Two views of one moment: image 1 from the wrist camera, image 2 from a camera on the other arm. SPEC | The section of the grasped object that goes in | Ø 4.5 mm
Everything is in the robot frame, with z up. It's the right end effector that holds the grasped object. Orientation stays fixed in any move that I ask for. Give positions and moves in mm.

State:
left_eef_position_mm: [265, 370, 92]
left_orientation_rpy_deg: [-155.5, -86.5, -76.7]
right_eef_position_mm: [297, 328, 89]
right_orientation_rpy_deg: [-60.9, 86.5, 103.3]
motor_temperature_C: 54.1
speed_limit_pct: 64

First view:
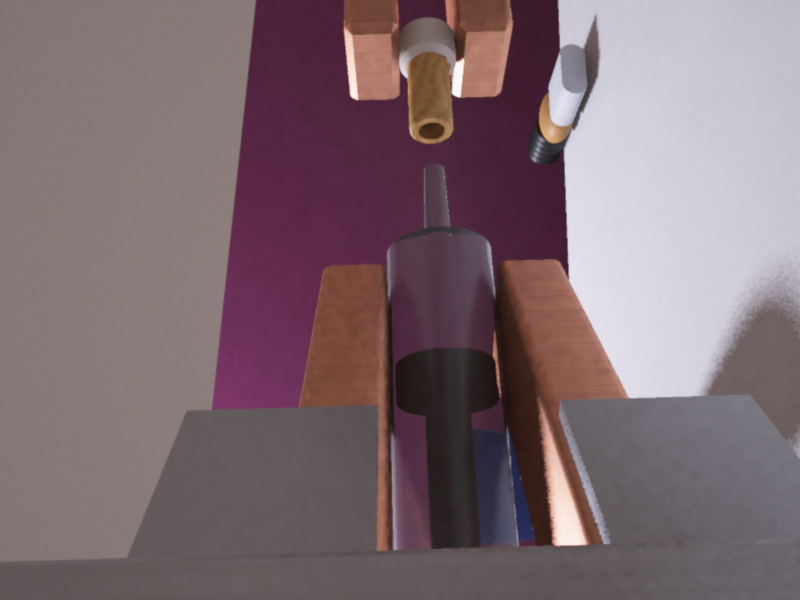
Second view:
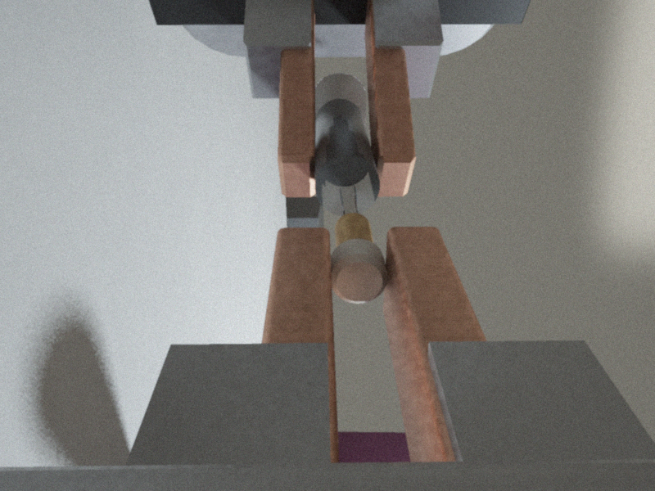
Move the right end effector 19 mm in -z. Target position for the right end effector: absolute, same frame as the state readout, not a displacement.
[297, 328, 70]
